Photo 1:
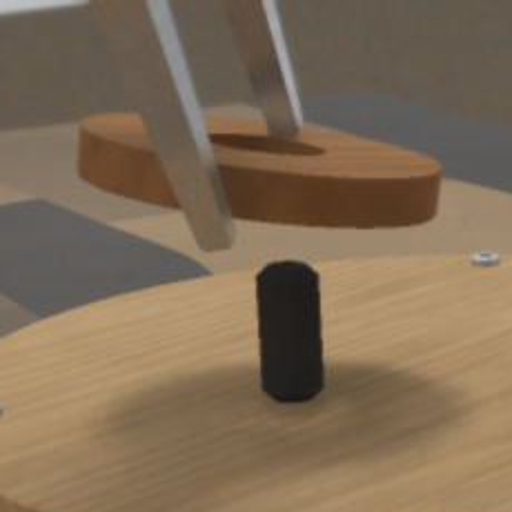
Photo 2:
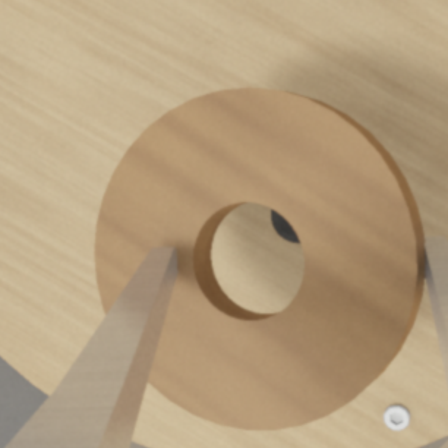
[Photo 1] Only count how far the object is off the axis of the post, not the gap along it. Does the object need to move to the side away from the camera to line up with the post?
No
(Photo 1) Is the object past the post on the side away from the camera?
Yes
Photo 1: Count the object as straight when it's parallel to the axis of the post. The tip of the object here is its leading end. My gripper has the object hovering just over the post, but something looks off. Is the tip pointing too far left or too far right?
Too far left.
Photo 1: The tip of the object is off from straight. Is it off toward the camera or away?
toward
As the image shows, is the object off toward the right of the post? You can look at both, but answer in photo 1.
No
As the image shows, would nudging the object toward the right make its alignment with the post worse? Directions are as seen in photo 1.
No
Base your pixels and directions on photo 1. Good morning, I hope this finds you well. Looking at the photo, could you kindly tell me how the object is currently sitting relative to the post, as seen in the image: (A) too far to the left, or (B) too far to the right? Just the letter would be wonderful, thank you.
A
